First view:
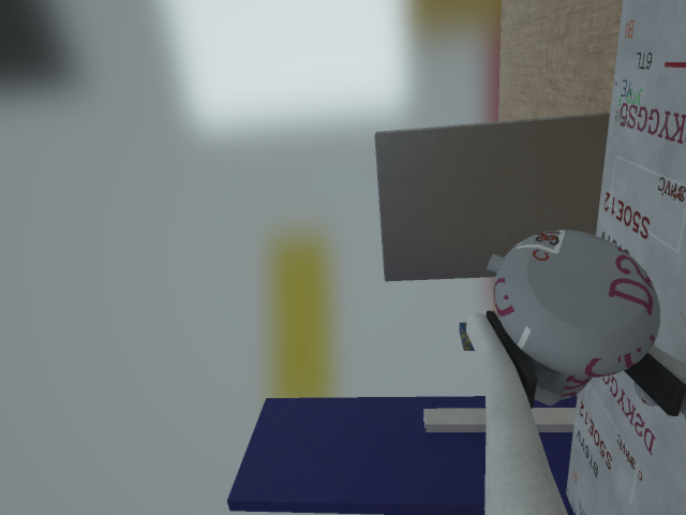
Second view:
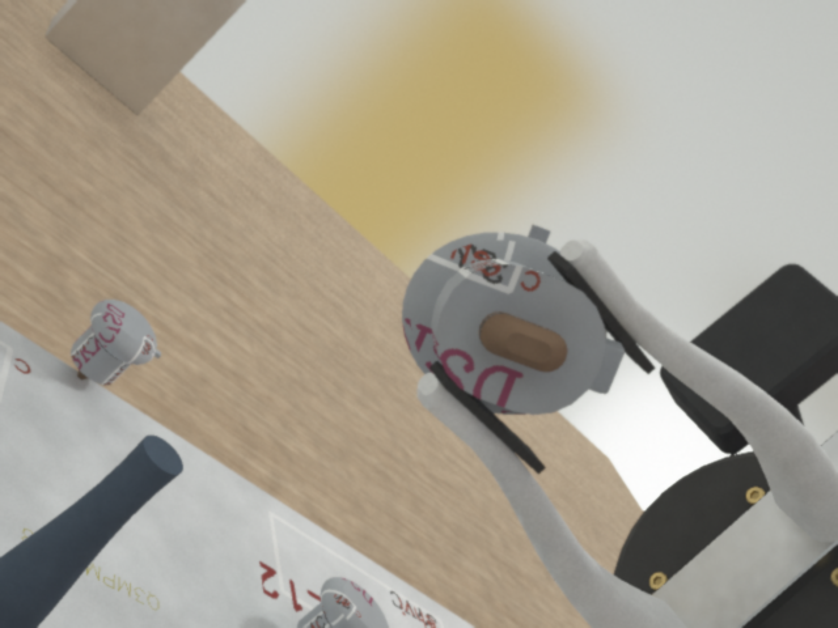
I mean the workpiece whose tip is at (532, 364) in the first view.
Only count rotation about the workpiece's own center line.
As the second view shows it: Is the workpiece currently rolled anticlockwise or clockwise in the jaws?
Anticlockwise
